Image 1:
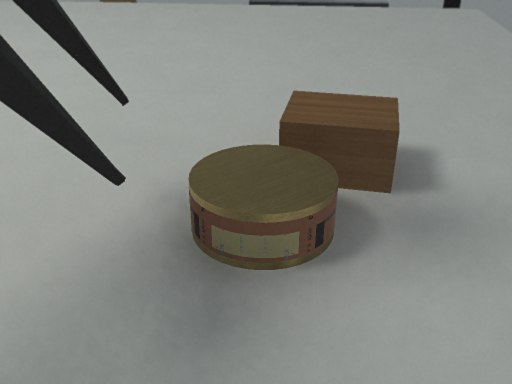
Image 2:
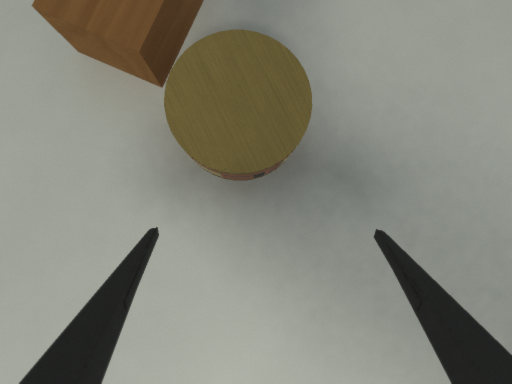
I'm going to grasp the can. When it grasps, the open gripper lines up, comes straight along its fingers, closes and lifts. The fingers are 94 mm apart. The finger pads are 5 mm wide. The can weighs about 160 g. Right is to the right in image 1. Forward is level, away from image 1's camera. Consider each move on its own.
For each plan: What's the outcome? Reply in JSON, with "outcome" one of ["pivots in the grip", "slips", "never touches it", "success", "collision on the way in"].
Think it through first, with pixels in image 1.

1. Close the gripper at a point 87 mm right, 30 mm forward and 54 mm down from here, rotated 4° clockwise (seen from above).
Open fingertips: (280, 165) and (308, 247)
Their height above the table: 16 mm
Way in: clear.
The fingers overlap it by 24 mm from their tips.
Width at the pads: 84 mm
Once gripped, the pads press on it about 5° from head-on.
Weight: about 160 g
Center of mass: (263, 201)
The pads can hold that.
Answer: {"outcome": "success"}

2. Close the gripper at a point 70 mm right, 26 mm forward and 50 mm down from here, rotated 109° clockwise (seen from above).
Open fingertips: (184, 192) and (345, 203)
Their height above the table: 21 mm
Way in: clear.
The fingers overlap it by 19 mm from their tips.
Width at the pads: 84 mm
Once gripped, the pads press on it head-on.
Weight: about 160 g
Center of mass: (263, 201)
The pads can hold that.
Answer: {"outcome": "success"}

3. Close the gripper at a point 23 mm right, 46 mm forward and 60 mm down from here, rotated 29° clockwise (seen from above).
Open fingertips: (152, 236) and (215, 164)
Their height above the table: 11 mm
Way in: clear.
Between the pads: nothing. They close 7 mm to the side of it.
Answer: {"outcome": "never touches it"}

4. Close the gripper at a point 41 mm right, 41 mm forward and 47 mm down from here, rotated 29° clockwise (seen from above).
Open fingertips: (182, 221) and (241, 150)
Their height above the table: 24 mm
Way in: clear.
The fingers overlap it by 15 mm from their tips.
They meet a corner or a slope.
That's too steep for friction to hold.
Answer: {"outcome": "slips"}

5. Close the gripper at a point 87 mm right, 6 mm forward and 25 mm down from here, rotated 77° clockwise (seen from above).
Open fingertips: (213, 193) and (374, 161)
Their height above the table: 46 mm
Way in: clear.
Between the pads: nothing. They close 12 mm short of it.
Answer: {"outcome": "never touches it"}

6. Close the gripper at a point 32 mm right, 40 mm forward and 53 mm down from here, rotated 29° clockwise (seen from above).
Open fingertips: (166, 231) and (228, 159)
Their height above the table: 17 mm
Way in: clear.
The fingers overlap it by 8 mm from their tips.
They meet a corner or a slope.
That's too steep for friction to hold.
Answer: {"outcome": "slips"}

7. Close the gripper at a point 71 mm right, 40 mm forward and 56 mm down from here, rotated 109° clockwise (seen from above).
Open fingertips: (189, 190) and (343, 201)
Their height above the table: 15 mm
Way in: clear.
The fingers overlap it by 27 mm from their tips.
Width at the pads: 81 mm
Once gripped, the pads press on it about 10° from head-on.
Weight: about 160 g
Center of mass: (263, 201)
The pads can hold that.
Answer: {"outcome": "success"}

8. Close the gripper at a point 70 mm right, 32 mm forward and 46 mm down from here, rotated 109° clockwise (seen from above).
Open fingertips: (186, 182) and (345, 193)
Their height above the table: 24 mm
Way in: clear.
The fingers overlap it by 15 mm from their tips.
Width at the pads: 84 mm
Once gripped, the pads press on it head-on.
Weight: about 160 g
Center of mass: (263, 201)
The pads can hold that.
Answer: {"outcome": "success"}
